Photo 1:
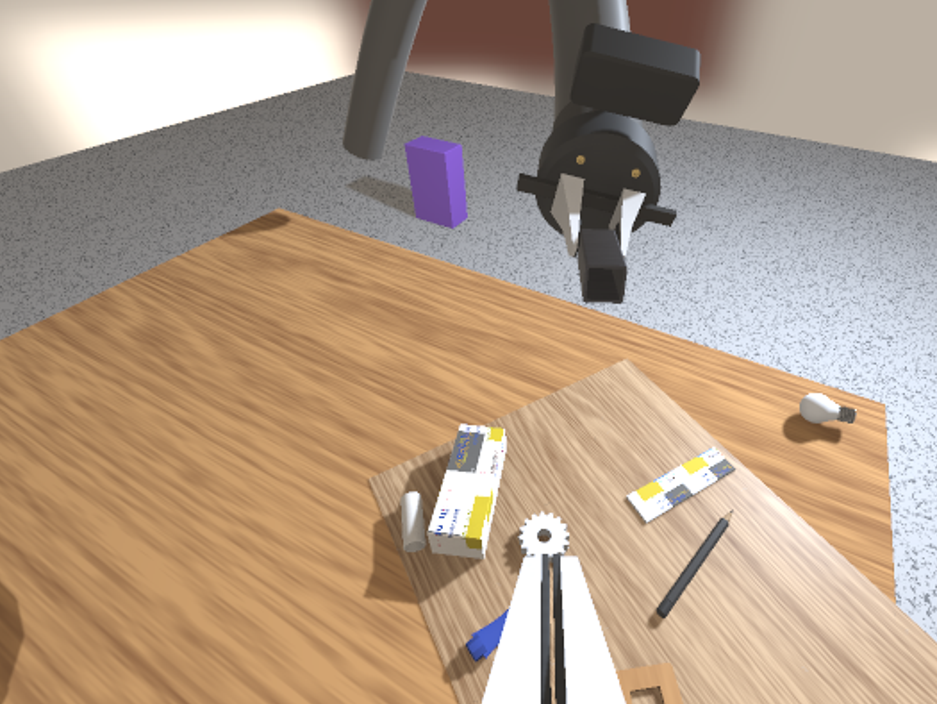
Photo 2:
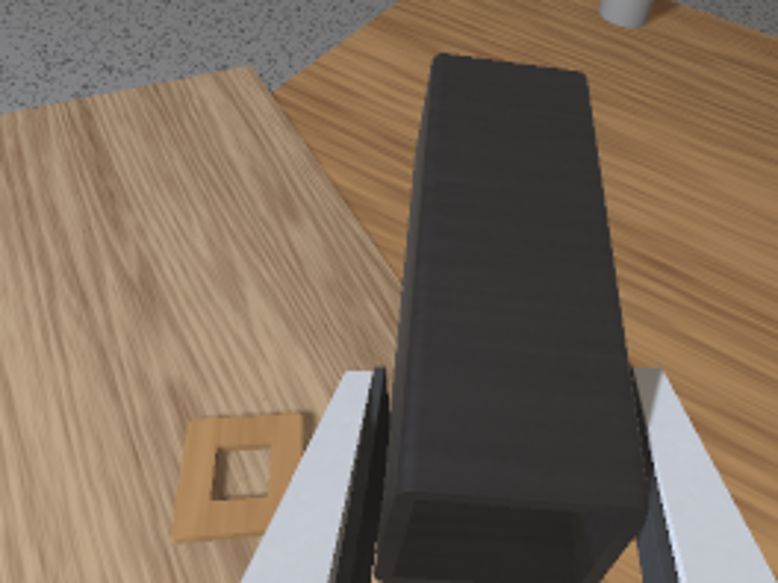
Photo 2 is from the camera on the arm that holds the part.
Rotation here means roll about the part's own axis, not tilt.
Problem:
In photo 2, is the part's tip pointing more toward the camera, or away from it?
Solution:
Away

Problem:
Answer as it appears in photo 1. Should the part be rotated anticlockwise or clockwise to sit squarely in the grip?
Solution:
Clockwise
